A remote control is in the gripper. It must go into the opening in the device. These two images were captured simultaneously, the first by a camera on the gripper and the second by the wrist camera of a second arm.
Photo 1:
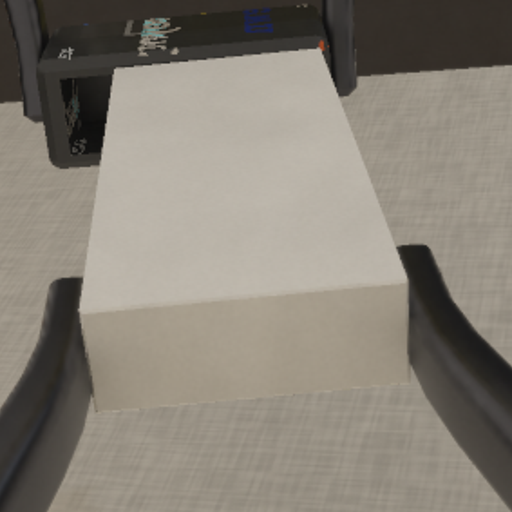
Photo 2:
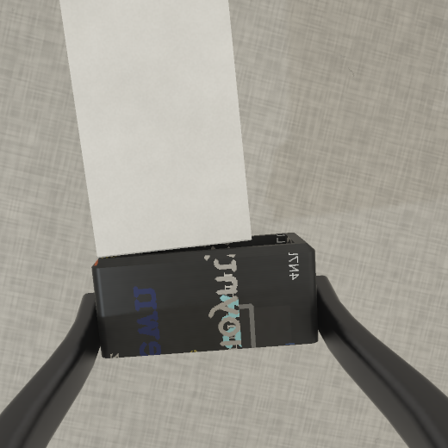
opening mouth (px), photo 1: (168, 108)
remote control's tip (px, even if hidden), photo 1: (220, 94)
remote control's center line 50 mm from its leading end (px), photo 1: (230, 182)
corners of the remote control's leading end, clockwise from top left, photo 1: (116, 69), (318, 49), (322, 118), (125, 137)
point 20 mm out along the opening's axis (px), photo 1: (164, 139)
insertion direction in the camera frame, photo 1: [0.02, -0.39, 0.92]
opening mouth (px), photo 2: (214, 243)
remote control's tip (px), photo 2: (175, 244)
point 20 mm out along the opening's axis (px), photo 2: (209, 179)
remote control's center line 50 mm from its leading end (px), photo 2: (154, 77)
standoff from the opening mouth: 1.1 mm
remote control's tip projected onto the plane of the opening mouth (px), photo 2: (175, 248)
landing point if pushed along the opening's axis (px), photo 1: (220, 92)
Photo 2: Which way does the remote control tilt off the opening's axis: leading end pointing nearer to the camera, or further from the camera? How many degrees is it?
nearer, 1°
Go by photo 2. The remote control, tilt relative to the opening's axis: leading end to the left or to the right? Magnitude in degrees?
right, 2°
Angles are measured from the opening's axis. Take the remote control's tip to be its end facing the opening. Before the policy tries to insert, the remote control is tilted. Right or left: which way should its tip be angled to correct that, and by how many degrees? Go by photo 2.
Left, 2 degrees
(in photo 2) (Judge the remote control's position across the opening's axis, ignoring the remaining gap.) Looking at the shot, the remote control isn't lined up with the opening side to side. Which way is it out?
Left
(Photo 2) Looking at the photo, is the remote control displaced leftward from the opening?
Yes
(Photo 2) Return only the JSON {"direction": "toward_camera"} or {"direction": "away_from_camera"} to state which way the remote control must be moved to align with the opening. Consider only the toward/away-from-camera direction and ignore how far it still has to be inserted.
{"direction": "away_from_camera"}
